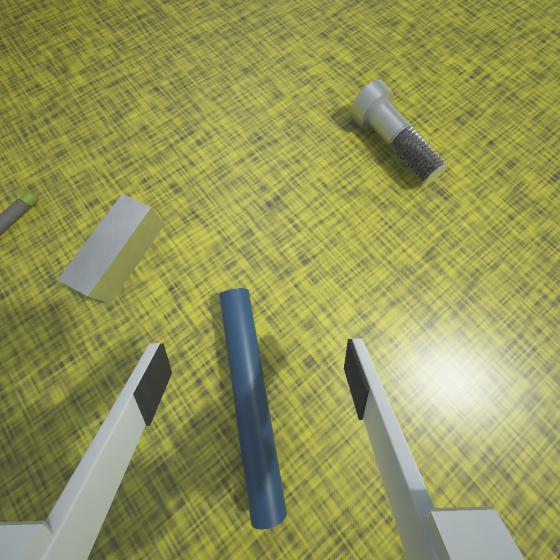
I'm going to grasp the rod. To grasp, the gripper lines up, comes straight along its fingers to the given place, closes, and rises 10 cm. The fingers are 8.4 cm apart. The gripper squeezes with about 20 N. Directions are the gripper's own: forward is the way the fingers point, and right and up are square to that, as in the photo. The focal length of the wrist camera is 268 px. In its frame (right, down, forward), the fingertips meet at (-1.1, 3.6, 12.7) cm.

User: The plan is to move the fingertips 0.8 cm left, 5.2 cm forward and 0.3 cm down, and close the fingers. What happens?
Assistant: It's held firmly, and lifts cleanly.

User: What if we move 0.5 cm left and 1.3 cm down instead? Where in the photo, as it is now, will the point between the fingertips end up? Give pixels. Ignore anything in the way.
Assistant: (248, 375)

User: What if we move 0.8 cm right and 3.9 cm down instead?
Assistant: (275, 408)

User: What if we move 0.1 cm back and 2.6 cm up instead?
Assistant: (253, 313)
